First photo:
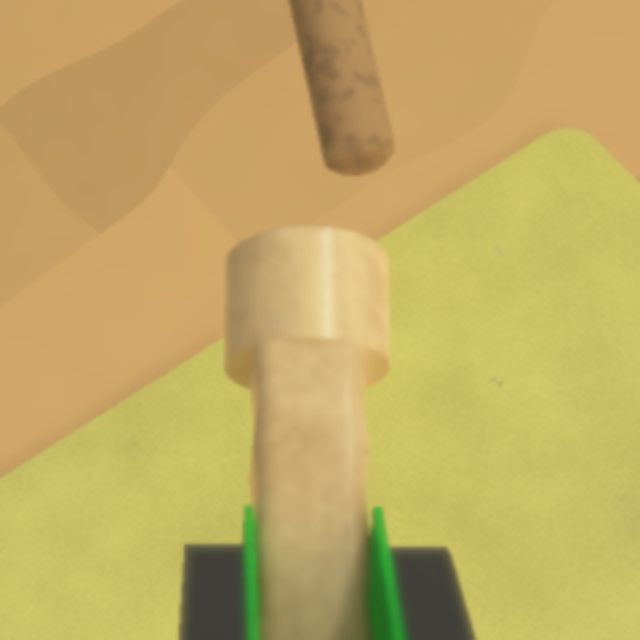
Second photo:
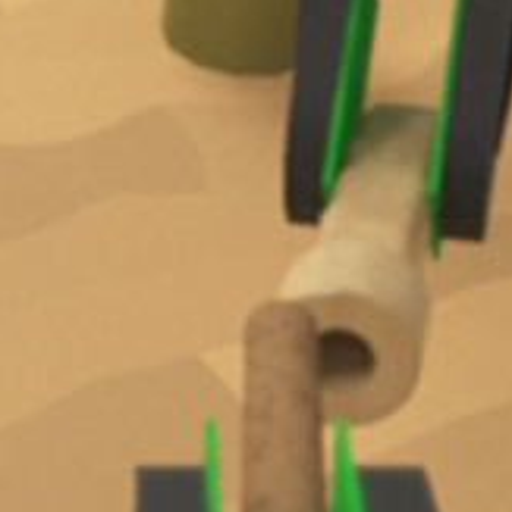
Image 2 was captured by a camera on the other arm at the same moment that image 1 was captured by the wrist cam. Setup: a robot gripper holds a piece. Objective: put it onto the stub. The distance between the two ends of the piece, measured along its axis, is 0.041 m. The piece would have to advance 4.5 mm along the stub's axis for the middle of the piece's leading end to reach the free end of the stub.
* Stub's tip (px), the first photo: (361, 163)
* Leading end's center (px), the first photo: (306, 259)
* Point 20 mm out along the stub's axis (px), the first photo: (419, 423)
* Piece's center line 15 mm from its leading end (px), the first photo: (307, 452)
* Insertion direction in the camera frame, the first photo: [-0.17, -0.94, 0.31]
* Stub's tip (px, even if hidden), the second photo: (280, 326)
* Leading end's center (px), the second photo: (339, 360)
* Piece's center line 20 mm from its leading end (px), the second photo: (374, 248)
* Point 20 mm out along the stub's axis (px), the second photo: (278, 210)
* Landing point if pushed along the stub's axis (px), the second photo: (341, 390)
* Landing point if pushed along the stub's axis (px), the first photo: (294, 205)
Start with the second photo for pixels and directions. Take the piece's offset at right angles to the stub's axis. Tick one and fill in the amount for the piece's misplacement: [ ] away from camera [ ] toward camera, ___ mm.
Away from camera, 5.5 mm
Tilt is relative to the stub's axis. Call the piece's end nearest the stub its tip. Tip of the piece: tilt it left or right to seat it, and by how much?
Right by 10.4°
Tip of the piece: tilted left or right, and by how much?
Left by 10.4°
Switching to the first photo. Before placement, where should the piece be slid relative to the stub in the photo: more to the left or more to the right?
It should be slid more to the right.
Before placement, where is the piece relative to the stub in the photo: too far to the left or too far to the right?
It's too far to the left.
